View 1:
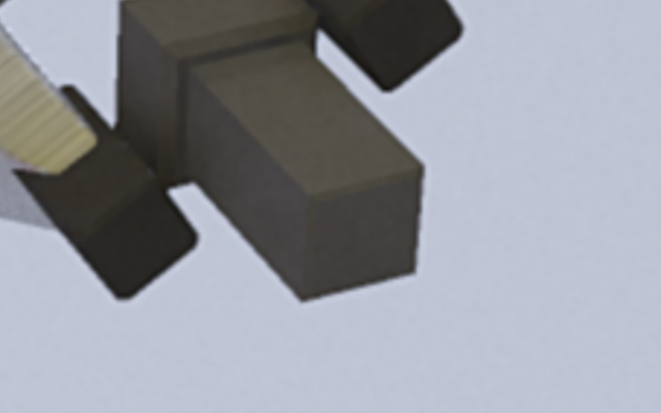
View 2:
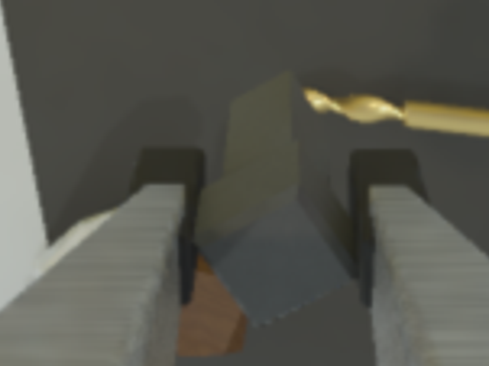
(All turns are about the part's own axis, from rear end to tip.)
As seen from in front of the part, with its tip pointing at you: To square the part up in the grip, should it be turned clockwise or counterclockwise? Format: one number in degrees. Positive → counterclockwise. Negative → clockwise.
31
